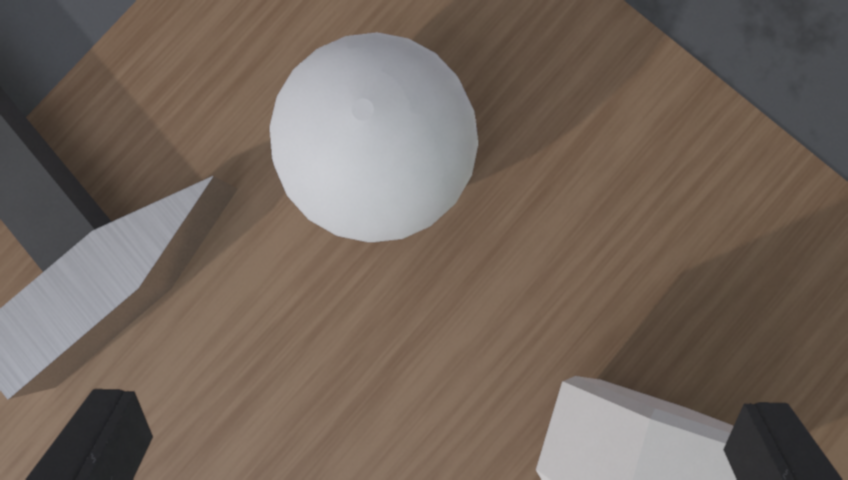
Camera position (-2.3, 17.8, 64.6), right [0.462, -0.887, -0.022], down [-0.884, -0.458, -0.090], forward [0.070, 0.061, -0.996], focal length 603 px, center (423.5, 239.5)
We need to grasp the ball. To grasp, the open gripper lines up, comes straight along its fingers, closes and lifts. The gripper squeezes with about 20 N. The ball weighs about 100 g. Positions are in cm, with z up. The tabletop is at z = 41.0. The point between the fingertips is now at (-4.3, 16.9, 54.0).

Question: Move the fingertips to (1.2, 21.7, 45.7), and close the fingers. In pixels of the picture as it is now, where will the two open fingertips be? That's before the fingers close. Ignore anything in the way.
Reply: (224, 138) and (539, 141)

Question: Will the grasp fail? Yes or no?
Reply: No
